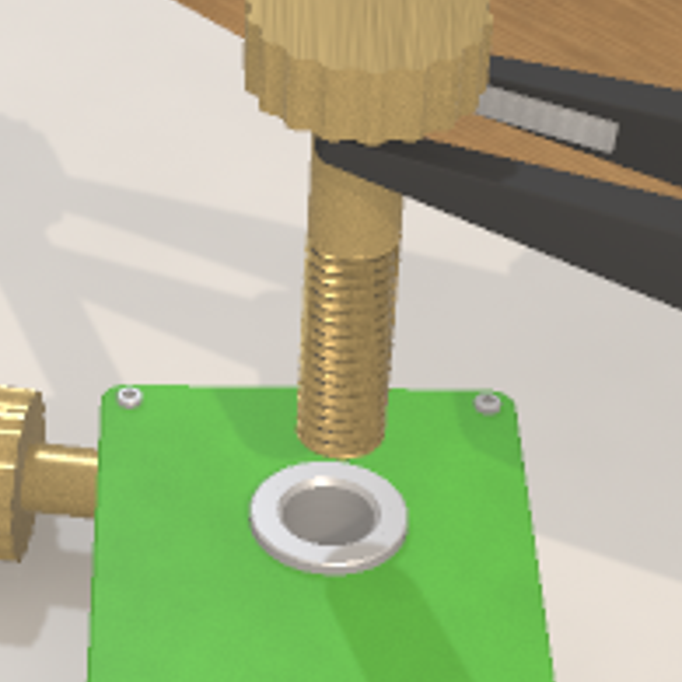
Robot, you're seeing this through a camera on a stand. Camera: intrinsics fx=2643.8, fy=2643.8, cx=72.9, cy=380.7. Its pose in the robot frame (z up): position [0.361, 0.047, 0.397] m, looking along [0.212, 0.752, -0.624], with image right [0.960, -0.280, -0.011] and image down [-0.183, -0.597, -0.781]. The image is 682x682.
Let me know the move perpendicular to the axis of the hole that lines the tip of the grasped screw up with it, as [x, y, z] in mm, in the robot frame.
[-1.0, 0.6, 0.0]
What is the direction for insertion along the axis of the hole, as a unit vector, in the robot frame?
[0.00, 0.00, -1.00]
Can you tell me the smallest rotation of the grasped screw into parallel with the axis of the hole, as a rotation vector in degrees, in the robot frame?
[0, 0, 0]
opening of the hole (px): [328, 511]
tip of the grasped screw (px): [340, 432]
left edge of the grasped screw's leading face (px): [299, 429]
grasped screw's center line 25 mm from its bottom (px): [348, 318]
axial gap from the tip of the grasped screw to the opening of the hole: 18.6 mm
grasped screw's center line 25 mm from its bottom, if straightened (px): [348, 318]
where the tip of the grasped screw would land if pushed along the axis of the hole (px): [335, 512]
